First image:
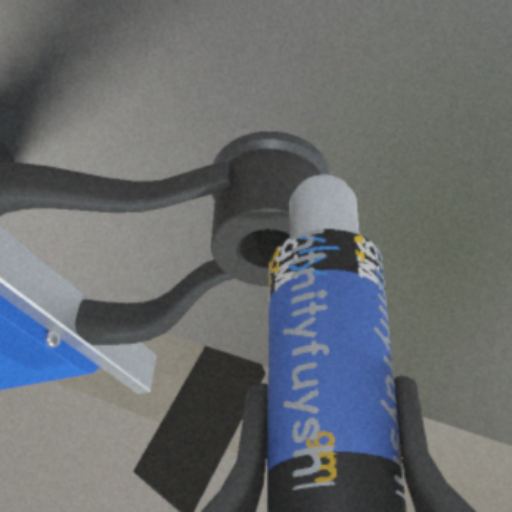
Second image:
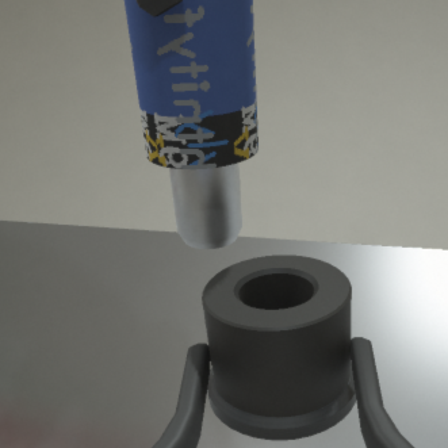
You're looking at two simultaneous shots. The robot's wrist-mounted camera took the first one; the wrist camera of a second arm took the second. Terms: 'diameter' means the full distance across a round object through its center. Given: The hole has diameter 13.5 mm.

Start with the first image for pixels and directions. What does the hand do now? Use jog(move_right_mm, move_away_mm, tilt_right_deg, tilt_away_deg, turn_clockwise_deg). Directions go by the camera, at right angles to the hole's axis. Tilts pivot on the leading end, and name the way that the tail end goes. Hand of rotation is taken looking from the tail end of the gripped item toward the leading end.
jog(-11.2, 19.4, 0, -2, 0)
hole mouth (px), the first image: (269, 251)
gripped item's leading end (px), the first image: (322, 194)
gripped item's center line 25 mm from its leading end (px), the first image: (327, 299)
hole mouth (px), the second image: (276, 287)
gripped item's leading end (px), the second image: (210, 237)
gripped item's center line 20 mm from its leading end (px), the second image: (201, 137)
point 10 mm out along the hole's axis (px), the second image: (272, 235)
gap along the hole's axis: 2.1 mm
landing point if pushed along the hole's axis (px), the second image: (211, 246)
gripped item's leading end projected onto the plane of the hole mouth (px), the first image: (322, 187)
